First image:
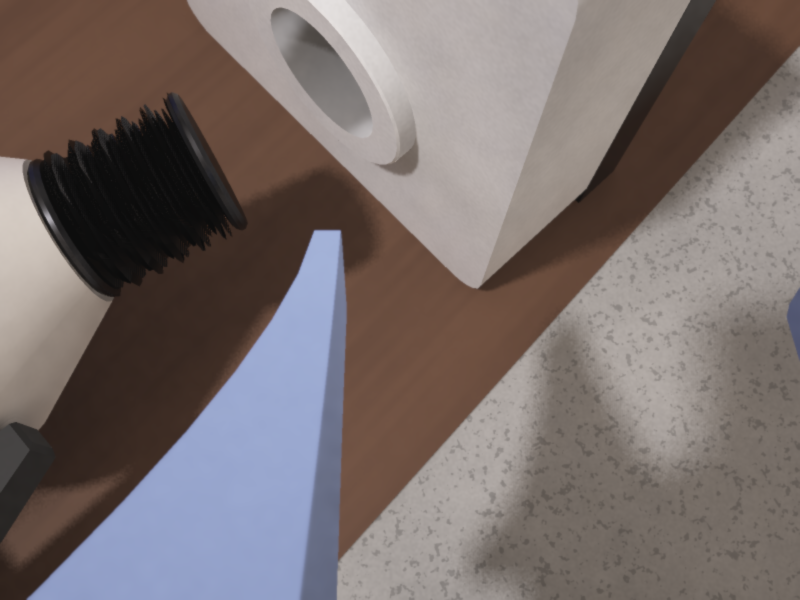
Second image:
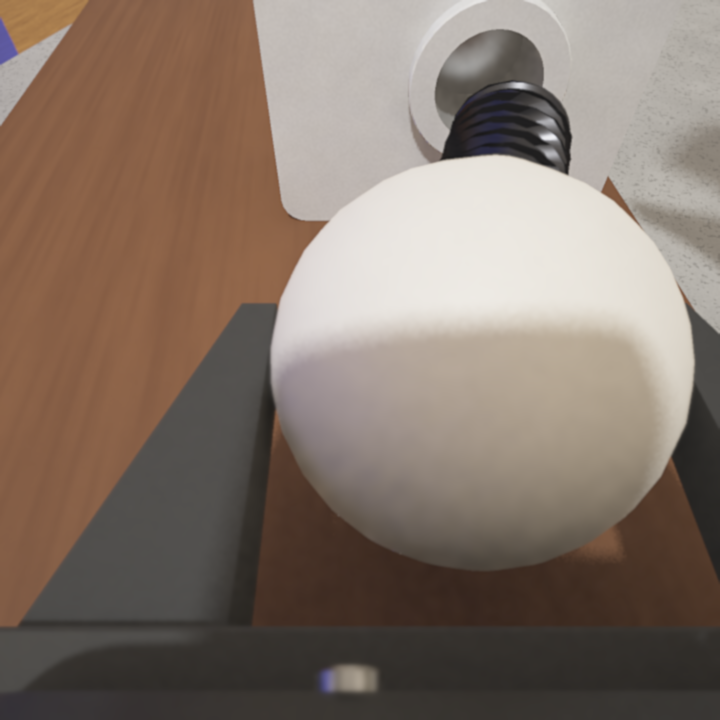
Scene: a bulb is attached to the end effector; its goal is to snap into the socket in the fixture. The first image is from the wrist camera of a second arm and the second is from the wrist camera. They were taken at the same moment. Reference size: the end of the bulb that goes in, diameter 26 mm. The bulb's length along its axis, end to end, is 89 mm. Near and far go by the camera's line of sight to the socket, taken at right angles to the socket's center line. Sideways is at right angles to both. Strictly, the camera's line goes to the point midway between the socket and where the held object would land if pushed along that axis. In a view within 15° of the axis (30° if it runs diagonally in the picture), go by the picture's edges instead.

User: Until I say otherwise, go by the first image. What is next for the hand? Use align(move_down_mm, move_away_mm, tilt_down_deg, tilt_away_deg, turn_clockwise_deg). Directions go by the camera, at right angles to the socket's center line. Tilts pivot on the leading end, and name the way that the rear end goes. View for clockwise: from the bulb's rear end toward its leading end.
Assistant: align(0.1, 1.0, 11, -11, 0)
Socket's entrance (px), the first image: (321, 75)
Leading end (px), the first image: (213, 160)
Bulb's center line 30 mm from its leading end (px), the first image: (48, 242)
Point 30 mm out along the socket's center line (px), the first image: (186, 182)
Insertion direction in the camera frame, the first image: [0.73, -0.65, 0.22]
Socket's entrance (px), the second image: (488, 89)
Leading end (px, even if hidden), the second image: (508, 137)
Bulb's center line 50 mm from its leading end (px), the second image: (474, 313)
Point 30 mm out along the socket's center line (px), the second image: (510, 155)
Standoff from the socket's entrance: 24.2 mm
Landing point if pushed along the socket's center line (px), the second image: (490, 85)
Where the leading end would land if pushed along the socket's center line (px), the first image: (322, 74)
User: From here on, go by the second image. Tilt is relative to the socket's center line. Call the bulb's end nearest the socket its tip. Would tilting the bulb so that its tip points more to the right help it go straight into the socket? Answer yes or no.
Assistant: no
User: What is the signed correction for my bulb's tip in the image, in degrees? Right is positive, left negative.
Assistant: -16°
